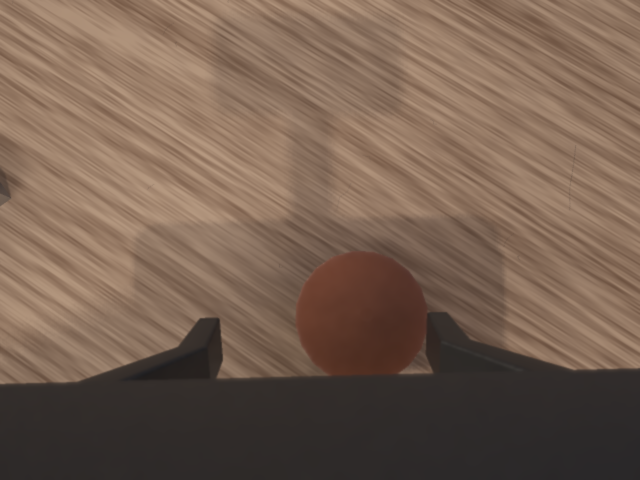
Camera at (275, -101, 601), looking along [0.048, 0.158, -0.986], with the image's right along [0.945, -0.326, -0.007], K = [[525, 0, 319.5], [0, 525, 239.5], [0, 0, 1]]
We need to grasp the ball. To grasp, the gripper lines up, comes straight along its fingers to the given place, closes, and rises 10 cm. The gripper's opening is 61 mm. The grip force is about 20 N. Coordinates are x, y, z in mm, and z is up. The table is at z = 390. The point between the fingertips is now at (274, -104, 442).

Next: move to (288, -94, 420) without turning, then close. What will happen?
It's held firmly, and lifts cleanly.

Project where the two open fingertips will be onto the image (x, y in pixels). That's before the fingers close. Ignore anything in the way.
(264, 298) and (442, 293)

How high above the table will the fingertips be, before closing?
30 mm
